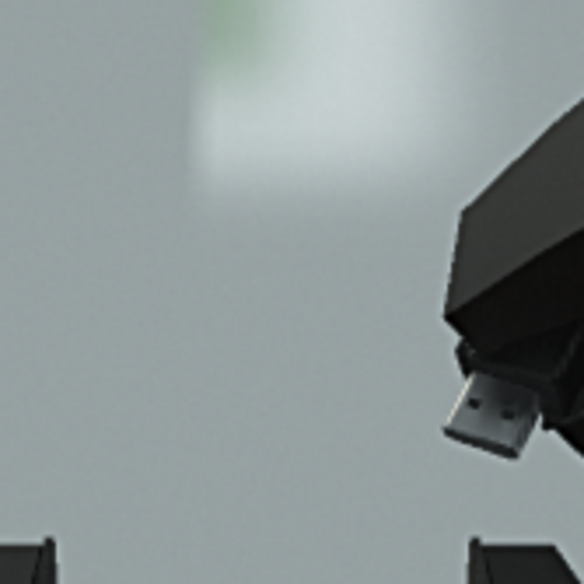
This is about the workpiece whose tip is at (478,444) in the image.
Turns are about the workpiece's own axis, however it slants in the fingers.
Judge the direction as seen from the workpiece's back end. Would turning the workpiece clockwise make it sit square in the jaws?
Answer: Yes

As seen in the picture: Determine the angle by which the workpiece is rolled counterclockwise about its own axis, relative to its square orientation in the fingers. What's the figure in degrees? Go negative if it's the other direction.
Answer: -29.5

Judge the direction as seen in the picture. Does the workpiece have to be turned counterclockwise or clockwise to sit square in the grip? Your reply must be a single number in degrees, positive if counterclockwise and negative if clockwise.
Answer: 29.5

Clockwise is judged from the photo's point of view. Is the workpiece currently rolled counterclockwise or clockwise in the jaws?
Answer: Clockwise
